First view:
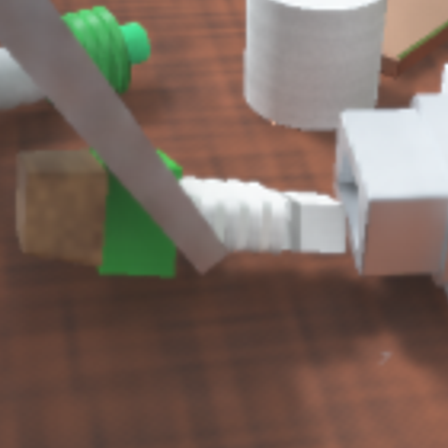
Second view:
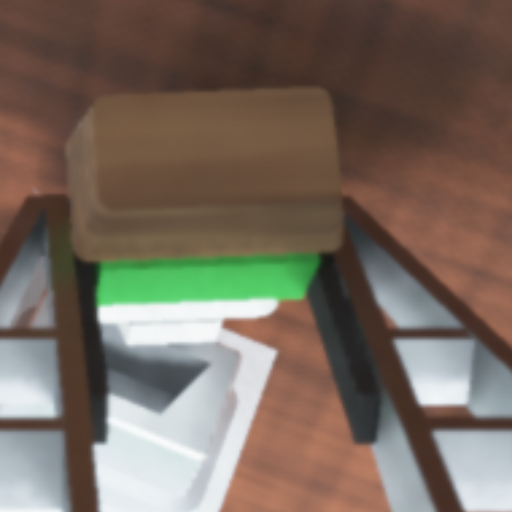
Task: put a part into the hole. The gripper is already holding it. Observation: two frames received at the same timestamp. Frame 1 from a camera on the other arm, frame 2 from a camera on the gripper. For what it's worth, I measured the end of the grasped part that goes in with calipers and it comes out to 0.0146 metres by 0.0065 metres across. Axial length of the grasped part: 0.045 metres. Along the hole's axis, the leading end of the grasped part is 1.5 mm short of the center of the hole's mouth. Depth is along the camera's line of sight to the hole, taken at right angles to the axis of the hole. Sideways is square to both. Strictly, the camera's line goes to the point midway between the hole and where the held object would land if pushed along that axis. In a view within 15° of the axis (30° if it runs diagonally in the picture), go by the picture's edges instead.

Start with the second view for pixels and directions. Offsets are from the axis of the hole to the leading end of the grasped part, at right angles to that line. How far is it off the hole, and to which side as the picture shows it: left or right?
2.0 mm to the right
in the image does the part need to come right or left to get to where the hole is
left
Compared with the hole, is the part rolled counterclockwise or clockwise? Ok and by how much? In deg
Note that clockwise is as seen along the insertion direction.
Counterclockwise, 25 deg
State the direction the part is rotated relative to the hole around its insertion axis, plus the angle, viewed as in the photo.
counterclockwise, 25°
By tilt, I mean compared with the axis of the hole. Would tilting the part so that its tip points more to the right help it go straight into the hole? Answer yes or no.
no
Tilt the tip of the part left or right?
Left
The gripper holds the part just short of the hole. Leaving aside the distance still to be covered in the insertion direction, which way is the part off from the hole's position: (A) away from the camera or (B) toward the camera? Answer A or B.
A
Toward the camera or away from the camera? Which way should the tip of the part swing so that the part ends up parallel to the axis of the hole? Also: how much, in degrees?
Toward, 9 deg
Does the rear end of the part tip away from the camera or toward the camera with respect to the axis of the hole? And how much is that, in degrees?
Toward, 9 deg
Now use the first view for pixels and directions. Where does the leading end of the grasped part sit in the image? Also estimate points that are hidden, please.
(333, 221)
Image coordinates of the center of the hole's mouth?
(349, 192)
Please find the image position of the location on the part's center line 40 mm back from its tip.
(60, 203)
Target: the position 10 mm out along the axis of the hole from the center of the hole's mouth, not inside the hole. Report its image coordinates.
(280, 194)
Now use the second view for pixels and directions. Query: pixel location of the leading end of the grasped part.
(168, 315)
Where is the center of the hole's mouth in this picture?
(127, 364)
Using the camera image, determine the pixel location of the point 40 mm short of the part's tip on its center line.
(209, 171)
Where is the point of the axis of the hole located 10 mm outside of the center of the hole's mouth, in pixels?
(144, 323)
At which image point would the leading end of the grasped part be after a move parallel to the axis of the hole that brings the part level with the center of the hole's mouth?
(165, 322)
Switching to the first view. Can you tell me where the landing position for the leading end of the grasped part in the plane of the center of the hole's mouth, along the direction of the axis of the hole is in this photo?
(343, 221)
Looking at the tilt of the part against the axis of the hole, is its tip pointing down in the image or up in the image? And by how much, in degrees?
Down, 6 deg
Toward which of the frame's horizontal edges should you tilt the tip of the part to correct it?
Toward the top edge
